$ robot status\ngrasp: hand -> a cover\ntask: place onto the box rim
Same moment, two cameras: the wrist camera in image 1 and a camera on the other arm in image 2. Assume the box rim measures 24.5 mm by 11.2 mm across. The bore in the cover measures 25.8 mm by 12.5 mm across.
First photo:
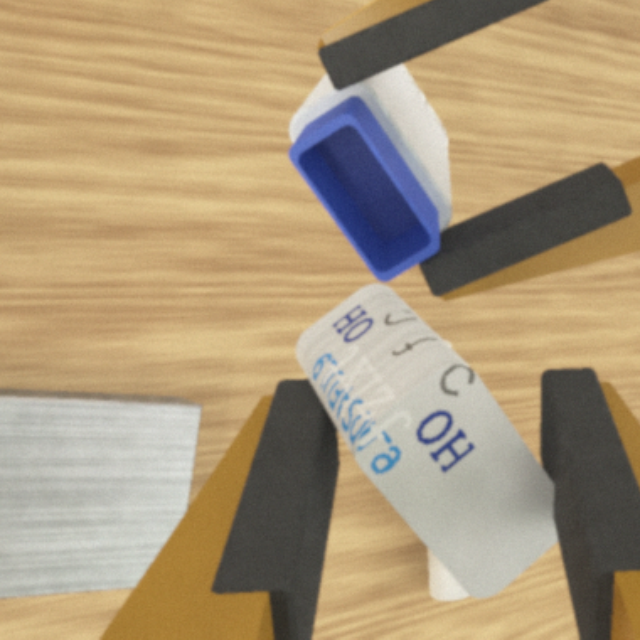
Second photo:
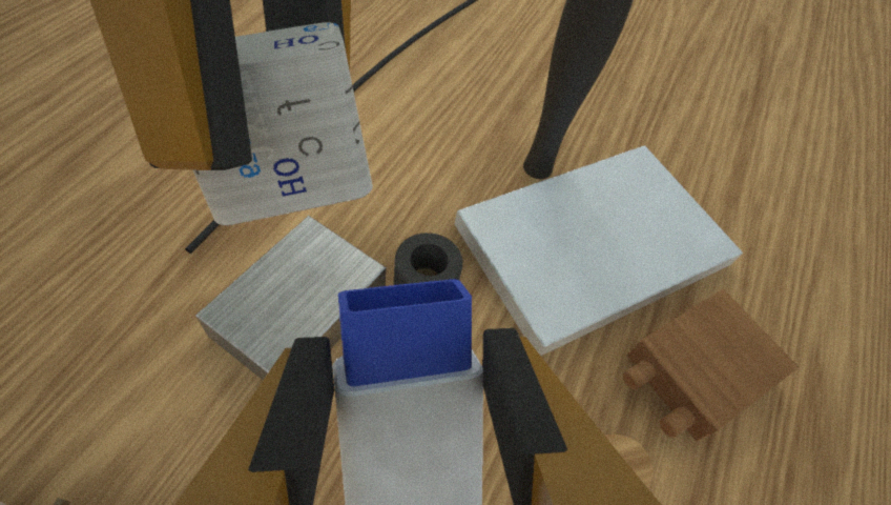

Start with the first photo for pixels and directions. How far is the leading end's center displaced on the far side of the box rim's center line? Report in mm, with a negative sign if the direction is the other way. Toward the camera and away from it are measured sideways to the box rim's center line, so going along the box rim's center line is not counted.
18
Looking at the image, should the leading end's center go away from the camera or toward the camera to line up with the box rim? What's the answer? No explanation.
toward
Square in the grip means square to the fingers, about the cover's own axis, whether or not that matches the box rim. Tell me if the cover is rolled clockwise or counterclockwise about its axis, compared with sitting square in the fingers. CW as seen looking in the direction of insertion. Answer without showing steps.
counterclockwise
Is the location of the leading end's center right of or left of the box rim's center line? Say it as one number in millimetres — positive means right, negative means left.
7
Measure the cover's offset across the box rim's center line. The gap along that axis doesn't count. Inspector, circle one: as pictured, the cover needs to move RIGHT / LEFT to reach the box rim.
Left
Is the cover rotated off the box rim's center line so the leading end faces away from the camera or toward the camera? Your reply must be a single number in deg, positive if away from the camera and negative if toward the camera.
6
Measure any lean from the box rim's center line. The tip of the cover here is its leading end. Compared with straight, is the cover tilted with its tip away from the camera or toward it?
It's tilted with its tip away from the camera.
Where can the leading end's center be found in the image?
(391, 384)
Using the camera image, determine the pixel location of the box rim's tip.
(365, 200)
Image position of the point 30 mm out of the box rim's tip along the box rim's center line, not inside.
(346, 278)
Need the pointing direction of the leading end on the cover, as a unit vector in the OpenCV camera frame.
[-0.42, -0.26, 0.87]
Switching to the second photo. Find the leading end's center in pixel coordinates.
(294, 191)
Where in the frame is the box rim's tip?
(404, 295)
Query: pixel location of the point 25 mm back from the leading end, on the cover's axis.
(252, 54)
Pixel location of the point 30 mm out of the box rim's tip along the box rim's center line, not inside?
(397, 135)
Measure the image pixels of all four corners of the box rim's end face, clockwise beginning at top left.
(337, 291), (458, 278), (474, 299), (341, 314)
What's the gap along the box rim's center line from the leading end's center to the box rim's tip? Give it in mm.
20 mm
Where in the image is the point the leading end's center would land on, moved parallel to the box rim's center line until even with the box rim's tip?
(305, 292)
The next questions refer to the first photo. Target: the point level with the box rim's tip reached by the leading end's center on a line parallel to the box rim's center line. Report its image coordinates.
(397, 320)
